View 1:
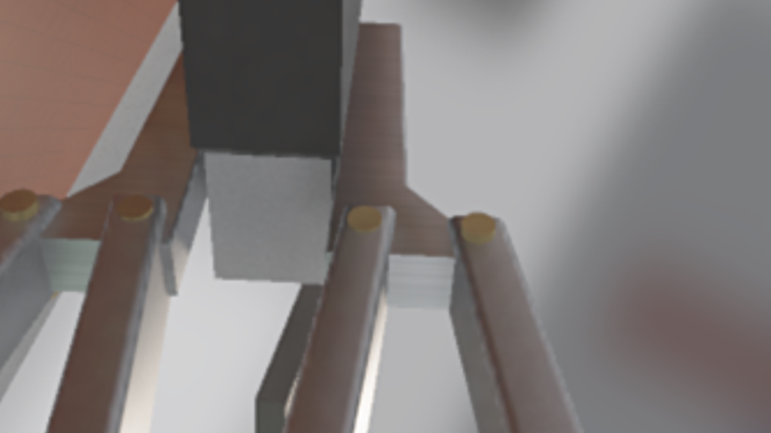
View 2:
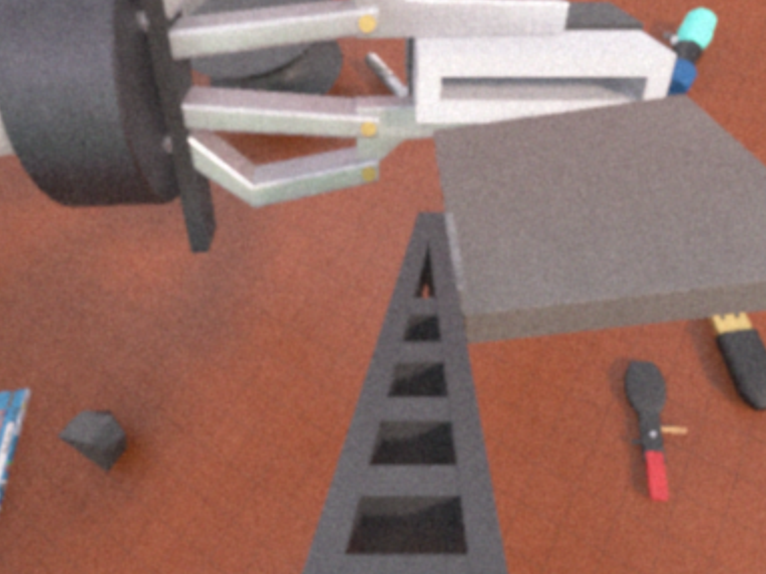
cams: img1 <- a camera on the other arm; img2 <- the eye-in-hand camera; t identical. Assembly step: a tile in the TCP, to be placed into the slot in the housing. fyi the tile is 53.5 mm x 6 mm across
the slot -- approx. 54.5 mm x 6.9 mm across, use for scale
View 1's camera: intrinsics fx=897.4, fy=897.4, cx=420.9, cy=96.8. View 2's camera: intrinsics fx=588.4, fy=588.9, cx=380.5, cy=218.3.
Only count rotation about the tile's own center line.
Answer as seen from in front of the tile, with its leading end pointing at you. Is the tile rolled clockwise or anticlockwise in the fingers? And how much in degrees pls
9° clockwise
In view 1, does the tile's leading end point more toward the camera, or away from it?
Toward
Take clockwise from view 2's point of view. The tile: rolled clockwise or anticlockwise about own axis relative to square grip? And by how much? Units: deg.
9° anticlockwise
